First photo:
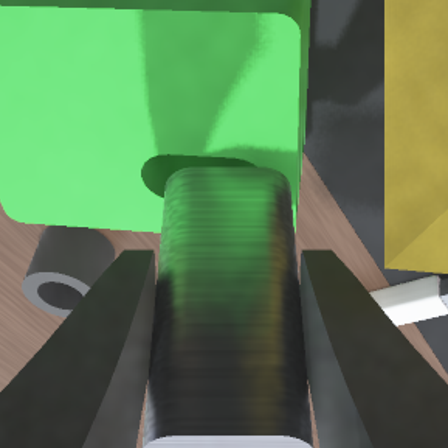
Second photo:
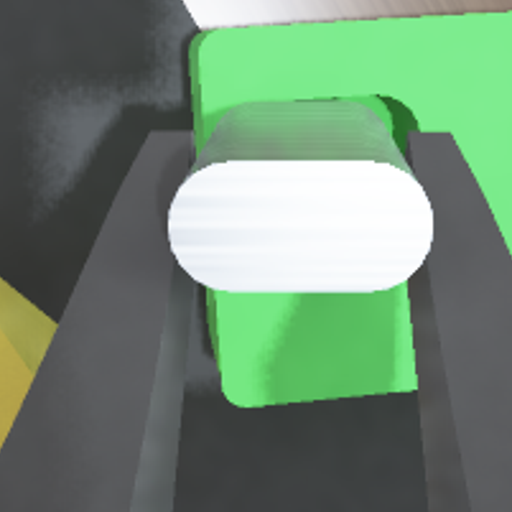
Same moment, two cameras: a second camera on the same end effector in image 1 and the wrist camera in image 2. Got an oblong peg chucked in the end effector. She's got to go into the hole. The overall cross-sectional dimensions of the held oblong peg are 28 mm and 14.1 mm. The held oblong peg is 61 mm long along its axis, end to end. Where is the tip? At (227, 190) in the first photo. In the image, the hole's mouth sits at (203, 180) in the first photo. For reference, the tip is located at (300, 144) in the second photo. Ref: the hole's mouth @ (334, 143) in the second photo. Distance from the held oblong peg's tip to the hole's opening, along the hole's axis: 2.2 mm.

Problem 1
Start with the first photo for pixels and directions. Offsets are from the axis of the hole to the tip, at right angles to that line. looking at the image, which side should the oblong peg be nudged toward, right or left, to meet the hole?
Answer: left
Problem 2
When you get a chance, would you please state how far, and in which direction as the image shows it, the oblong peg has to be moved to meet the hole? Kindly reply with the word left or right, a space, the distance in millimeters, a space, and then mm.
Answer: left 5.7 mm
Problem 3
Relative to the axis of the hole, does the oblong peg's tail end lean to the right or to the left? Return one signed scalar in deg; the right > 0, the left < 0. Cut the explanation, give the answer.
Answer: 8
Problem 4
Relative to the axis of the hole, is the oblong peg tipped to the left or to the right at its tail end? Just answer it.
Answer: right
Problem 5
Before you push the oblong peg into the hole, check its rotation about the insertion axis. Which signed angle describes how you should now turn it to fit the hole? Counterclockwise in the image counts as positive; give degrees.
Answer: +3°
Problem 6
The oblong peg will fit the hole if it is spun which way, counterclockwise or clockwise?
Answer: counterclockwise
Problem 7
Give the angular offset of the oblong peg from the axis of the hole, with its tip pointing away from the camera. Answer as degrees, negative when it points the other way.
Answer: 4
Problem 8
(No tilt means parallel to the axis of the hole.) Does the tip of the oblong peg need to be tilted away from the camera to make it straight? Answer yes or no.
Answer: no
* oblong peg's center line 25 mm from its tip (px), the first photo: (227, 279)
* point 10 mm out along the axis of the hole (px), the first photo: (196, 213)
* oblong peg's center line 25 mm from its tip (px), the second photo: (300, 170)
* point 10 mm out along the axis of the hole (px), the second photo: (345, 150)
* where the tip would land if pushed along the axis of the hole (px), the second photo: (298, 143)
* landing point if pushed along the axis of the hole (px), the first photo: (229, 183)
